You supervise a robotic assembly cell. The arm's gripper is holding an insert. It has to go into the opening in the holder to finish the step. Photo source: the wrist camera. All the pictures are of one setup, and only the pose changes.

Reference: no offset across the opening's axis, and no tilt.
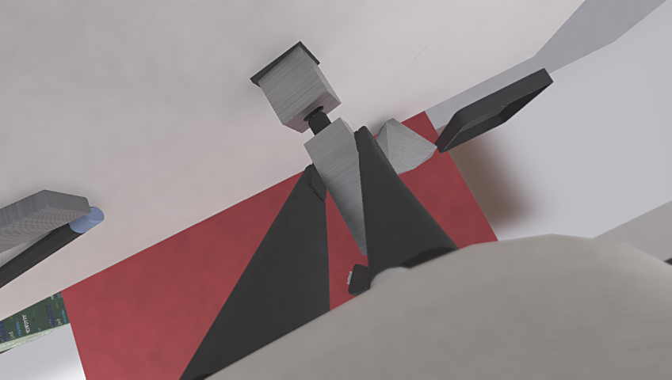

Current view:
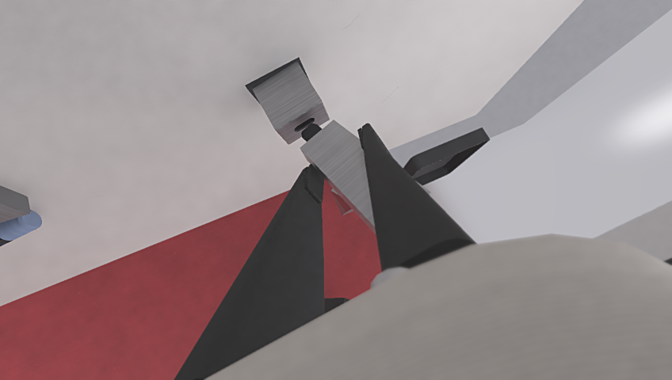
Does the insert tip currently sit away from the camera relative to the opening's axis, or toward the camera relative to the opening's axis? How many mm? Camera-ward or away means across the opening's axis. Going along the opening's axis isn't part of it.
0.0 mm
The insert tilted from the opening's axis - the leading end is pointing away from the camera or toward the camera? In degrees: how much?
Away, 13.2°
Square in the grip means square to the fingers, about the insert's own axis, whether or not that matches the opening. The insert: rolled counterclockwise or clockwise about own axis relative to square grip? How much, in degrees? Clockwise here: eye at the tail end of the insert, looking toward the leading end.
Clockwise, 18.0°
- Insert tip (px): [307, 129]
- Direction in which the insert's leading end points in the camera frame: [-0.63, -0.62, 0.46]
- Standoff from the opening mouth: 2.7 mm
